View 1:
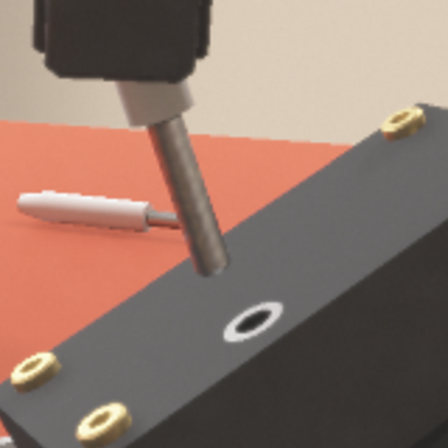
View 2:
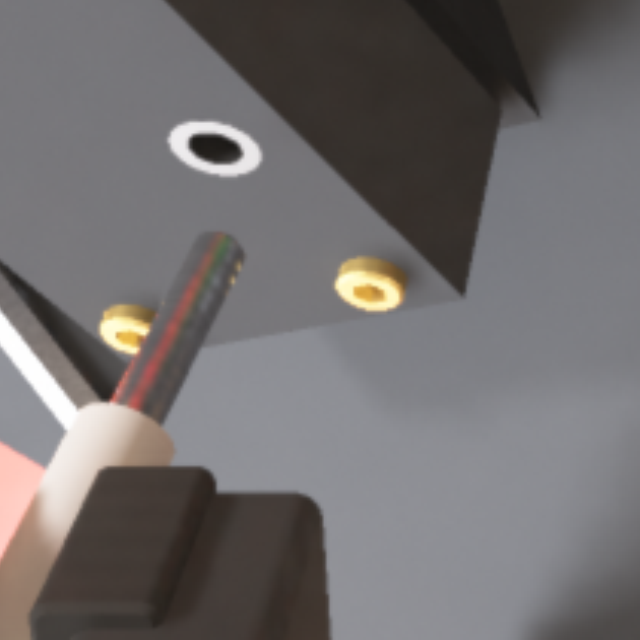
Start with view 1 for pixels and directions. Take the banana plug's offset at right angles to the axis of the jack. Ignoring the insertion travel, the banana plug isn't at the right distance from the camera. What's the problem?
It's too close to the camera.
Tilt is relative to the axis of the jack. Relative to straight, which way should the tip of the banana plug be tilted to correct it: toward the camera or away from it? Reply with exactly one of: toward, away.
away
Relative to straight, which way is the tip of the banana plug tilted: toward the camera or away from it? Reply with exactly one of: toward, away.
toward
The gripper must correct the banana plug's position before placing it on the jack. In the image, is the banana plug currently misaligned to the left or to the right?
To the left
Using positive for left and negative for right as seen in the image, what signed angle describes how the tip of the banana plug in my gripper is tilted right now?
9.2°
